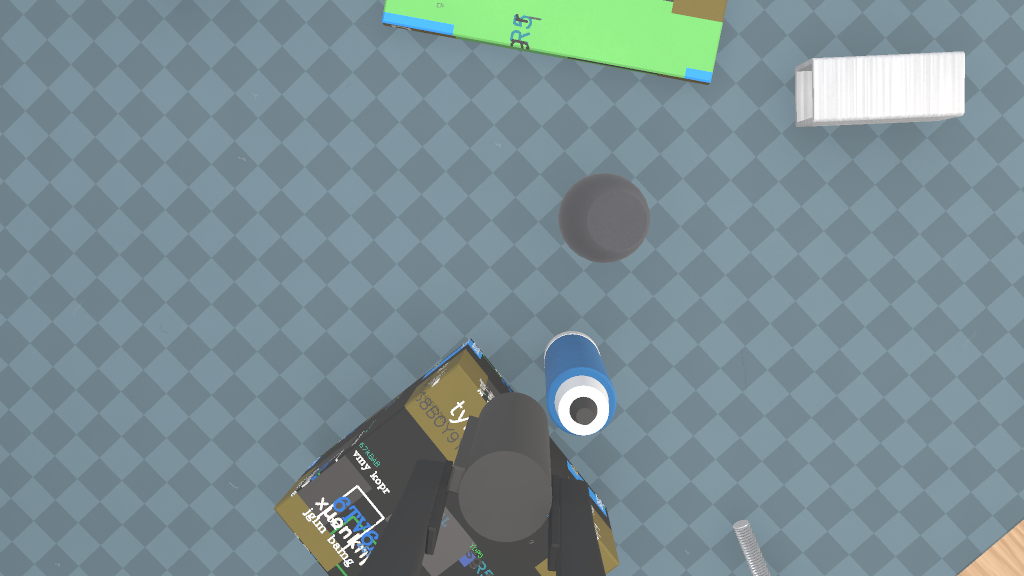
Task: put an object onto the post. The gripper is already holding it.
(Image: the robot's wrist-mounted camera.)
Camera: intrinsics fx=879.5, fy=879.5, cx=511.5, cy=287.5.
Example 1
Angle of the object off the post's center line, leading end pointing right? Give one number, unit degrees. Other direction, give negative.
0
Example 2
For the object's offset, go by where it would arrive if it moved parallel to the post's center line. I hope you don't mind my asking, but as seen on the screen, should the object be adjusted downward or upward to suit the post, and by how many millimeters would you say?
Upward, 2.1 mm
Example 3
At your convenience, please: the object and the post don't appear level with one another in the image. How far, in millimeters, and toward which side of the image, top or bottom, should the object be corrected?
Toward the top, 2.1 mm
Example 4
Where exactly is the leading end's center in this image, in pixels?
[512, 426]
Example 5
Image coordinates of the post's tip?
[584, 416]
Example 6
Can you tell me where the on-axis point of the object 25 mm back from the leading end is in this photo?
[509, 455]
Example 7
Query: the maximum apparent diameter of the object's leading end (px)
71 px
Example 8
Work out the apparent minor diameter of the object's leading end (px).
69 px
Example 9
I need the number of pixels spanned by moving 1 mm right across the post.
4.0
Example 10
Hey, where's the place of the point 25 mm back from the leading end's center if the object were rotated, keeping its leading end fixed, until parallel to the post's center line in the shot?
[509, 455]
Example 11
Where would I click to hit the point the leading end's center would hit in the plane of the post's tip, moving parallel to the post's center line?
[513, 424]
